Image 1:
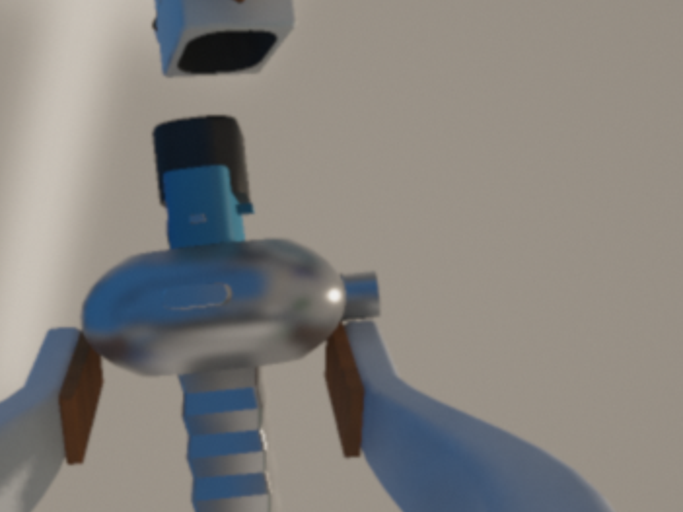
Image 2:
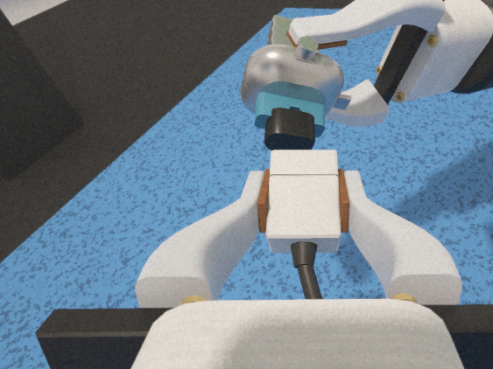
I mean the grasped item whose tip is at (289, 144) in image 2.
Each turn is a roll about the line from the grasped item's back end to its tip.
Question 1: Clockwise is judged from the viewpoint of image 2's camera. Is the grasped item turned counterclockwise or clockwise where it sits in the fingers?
Clockwise

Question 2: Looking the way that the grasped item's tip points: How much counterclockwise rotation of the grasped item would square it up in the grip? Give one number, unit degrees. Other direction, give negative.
-5.8

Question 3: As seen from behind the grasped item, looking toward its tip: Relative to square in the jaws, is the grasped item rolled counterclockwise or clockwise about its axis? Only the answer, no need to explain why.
Counterclockwise
